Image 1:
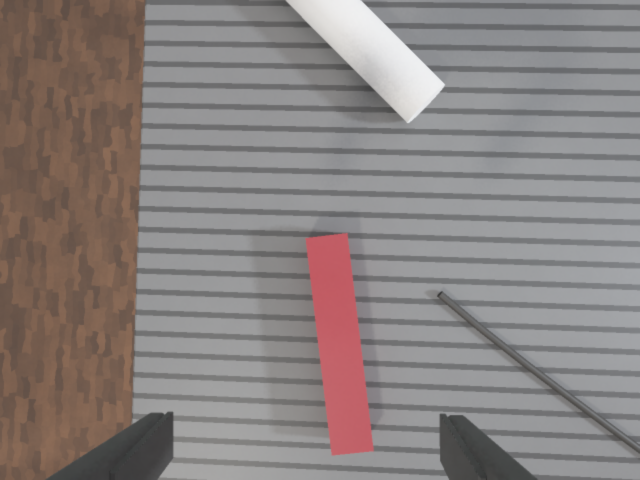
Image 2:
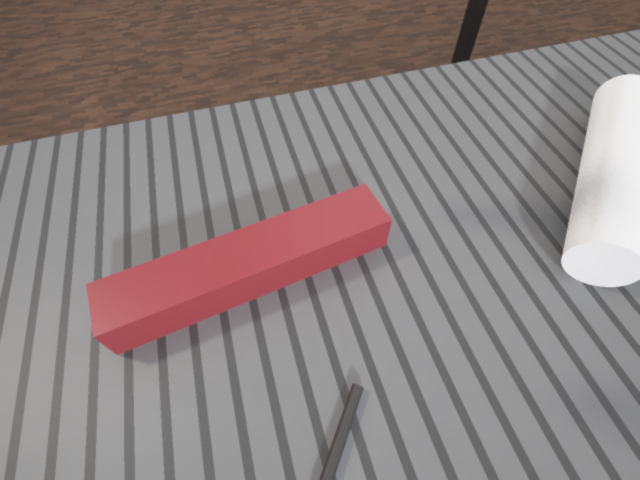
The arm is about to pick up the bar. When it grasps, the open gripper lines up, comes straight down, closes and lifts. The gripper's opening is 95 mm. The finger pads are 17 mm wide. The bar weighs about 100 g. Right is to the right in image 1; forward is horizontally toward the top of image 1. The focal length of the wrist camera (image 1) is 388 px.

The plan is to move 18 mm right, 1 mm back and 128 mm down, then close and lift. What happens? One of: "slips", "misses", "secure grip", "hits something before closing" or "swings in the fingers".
misses

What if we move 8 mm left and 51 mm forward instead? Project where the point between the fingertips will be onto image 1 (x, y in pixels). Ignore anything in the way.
[282, 292]
